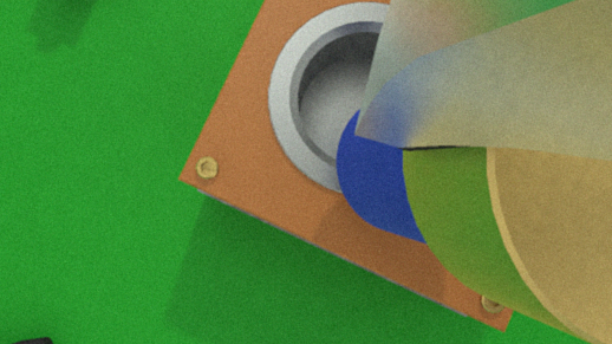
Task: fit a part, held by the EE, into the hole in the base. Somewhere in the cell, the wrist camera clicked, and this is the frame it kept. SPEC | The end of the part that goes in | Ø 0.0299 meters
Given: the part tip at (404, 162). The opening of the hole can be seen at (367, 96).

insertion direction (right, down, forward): [0.04, 0.11, 0.99]
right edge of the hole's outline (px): (437, 96)
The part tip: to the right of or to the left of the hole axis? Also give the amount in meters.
right, 0.0064 m
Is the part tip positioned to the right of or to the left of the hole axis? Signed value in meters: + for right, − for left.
0.0064
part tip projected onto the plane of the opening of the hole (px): (395, 167)
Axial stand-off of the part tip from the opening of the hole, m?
Unclear when looking along the axis: about 0.0040 to 0.0180 m. A look from the side would help.
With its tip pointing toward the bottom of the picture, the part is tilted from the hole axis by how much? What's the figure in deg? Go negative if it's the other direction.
-5
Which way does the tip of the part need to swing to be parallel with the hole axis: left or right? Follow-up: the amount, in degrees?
right, 14°
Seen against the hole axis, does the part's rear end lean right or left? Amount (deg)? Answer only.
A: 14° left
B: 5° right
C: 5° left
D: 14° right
D
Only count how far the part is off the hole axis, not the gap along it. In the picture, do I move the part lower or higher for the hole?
Move it higher in the picture.
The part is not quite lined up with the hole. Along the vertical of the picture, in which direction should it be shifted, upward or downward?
Upward
